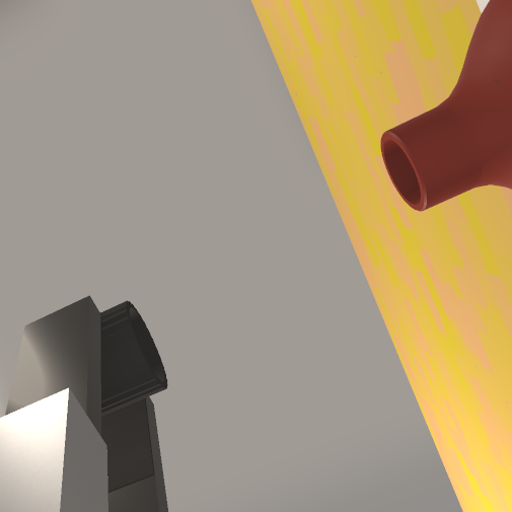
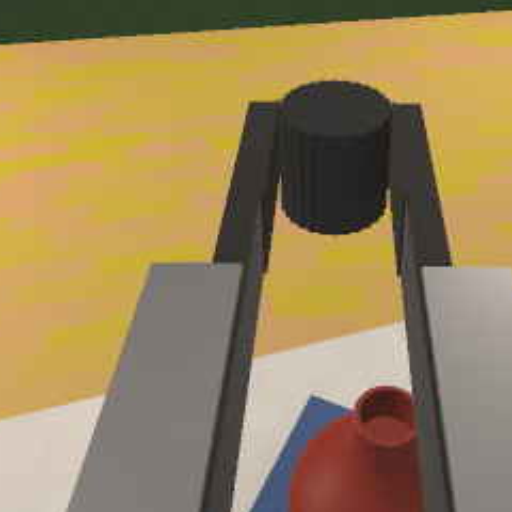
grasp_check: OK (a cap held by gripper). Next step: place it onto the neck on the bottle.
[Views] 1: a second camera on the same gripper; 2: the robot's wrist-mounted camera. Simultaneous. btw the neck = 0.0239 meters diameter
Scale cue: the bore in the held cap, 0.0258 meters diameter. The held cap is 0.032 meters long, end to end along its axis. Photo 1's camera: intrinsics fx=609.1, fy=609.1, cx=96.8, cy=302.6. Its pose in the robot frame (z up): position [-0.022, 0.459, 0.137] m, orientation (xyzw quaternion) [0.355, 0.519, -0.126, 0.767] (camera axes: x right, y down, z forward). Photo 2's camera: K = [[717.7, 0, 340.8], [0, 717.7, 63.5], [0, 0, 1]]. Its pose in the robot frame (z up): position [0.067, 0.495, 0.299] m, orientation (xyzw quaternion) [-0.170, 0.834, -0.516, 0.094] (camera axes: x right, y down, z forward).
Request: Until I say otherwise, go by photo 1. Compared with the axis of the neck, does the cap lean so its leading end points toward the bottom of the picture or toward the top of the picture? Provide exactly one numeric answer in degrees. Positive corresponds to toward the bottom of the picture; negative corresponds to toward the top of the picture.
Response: 0
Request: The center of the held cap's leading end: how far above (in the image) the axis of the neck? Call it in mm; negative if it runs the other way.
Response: -15.3
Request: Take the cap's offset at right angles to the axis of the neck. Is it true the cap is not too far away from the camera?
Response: No
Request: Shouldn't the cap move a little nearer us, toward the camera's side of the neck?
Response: Yes
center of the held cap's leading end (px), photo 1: [147, 344]
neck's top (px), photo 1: [401, 172]
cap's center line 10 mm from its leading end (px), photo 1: [119, 356]
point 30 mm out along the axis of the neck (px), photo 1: [296, 221]
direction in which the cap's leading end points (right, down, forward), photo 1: [0.89, -0.41, -0.21]
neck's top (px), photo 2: [388, 414]
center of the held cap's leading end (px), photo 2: [333, 200]
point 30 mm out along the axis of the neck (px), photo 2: [393, 351]
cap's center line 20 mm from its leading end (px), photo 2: [334, 142]
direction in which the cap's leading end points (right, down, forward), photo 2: [-0.02, 0.89, 0.45]
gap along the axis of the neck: 85.6 mm
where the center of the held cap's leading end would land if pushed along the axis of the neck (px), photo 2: [330, 400]
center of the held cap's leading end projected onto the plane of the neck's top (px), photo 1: [411, 227]
